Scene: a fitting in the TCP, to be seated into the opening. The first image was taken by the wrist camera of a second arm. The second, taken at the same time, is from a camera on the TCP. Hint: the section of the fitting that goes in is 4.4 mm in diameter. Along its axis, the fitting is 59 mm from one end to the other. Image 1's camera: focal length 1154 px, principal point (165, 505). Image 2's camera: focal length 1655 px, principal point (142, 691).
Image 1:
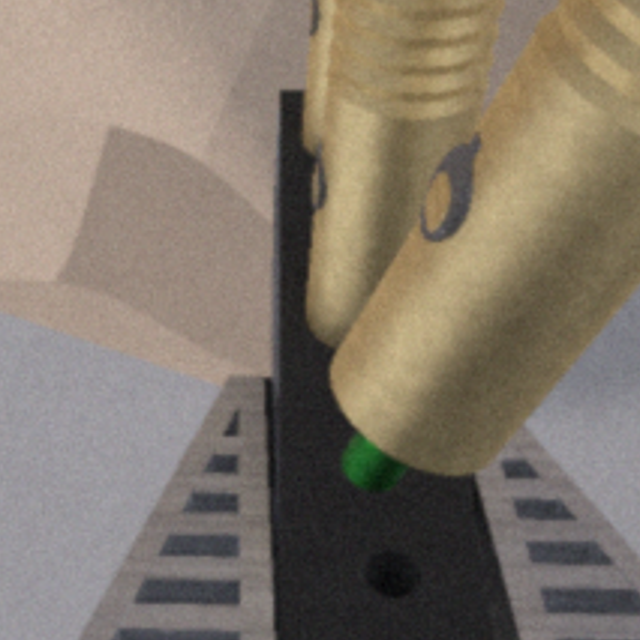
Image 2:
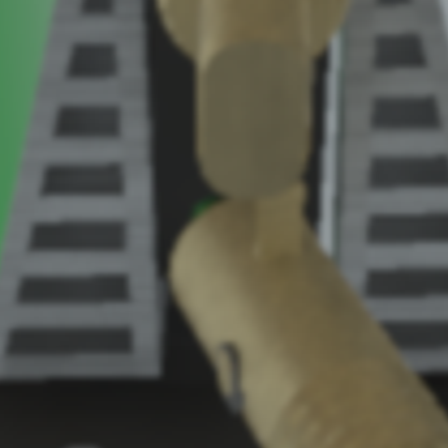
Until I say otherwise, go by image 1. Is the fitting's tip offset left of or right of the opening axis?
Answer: left

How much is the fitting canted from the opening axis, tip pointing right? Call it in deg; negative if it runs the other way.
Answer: -20

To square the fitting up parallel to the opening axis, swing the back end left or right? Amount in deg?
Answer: 20° left
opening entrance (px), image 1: (392, 573)
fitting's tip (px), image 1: (368, 470)
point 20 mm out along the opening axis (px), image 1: (430, 388)
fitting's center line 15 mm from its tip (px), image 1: (476, 320)
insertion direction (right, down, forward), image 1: [0.02, 0.66, 0.75]
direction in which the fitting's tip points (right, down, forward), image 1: [-0.33, 0.61, 0.72]
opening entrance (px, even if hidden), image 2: (248, 158)
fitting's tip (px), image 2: (213, 217)
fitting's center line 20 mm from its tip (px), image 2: (292, 341)
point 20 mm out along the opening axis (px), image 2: (247, 278)
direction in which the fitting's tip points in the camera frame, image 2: [-0.30, -0.70, 0.65]
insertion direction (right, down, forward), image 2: [0.05, -0.74, 0.67]
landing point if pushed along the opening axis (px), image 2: (215, 153)
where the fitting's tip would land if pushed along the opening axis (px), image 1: (352, 566)

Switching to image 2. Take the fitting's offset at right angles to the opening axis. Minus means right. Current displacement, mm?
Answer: 3.1 mm
